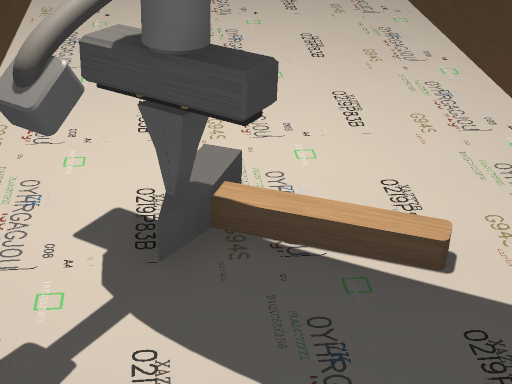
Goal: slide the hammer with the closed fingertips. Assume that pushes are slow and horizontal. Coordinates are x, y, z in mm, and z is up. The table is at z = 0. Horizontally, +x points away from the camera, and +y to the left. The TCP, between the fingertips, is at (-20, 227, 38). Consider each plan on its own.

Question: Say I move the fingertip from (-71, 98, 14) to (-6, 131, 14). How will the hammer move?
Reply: It slides, and turns counterclockwise by about 20° (seen from above).

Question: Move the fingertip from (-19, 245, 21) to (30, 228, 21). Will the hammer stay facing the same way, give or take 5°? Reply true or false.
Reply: true

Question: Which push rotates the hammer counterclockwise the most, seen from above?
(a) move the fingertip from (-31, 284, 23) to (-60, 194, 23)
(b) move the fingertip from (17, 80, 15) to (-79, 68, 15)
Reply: (a)

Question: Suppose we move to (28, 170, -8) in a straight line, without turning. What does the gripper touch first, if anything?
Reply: The hammer
